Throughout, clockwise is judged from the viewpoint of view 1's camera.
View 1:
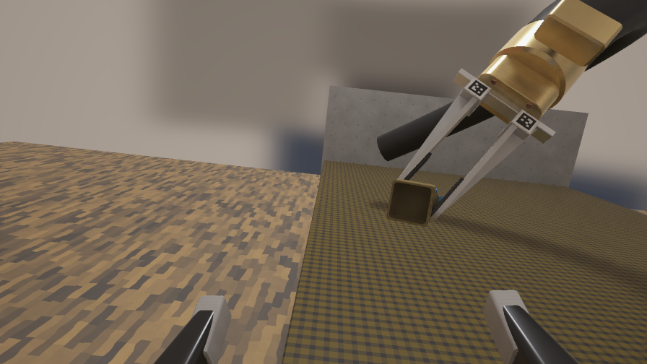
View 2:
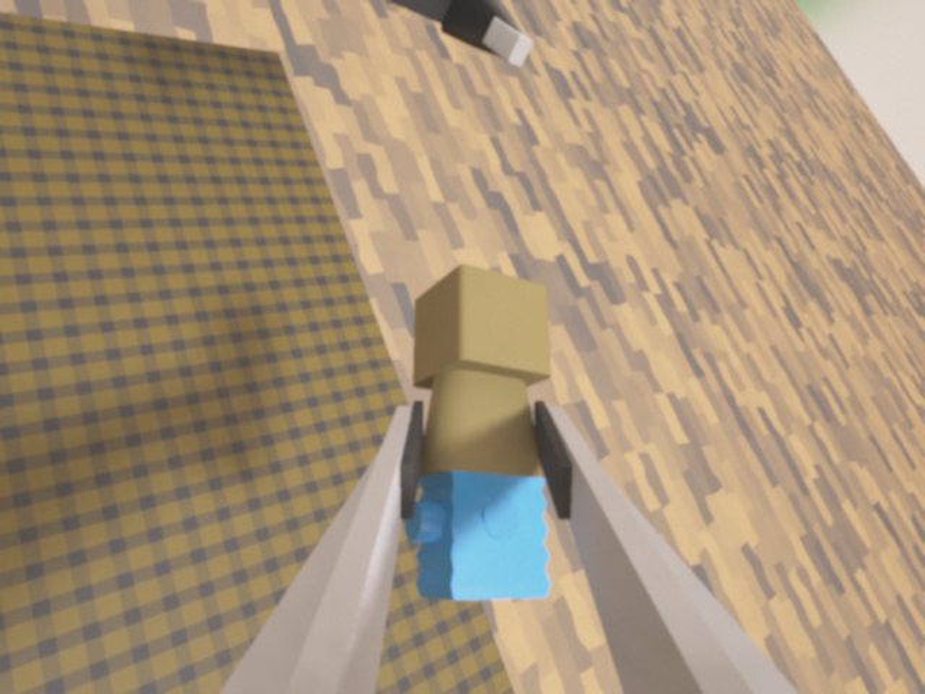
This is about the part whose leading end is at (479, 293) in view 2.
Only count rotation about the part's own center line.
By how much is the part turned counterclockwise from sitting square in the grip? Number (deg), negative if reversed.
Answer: 30

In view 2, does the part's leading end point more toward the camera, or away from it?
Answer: Away
